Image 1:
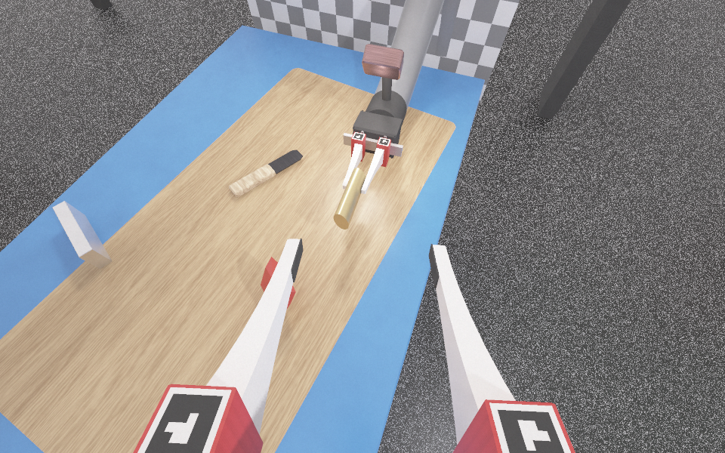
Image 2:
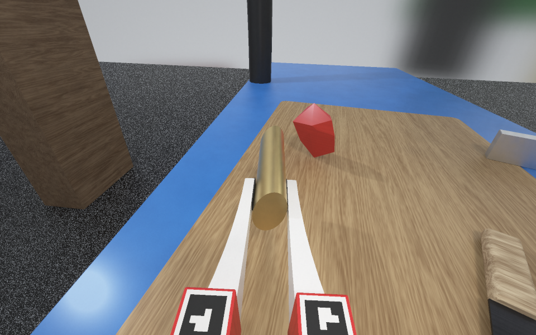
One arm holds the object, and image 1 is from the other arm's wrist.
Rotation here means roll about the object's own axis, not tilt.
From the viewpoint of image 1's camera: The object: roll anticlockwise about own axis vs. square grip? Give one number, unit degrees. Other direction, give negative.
14
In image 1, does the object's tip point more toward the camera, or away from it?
Toward
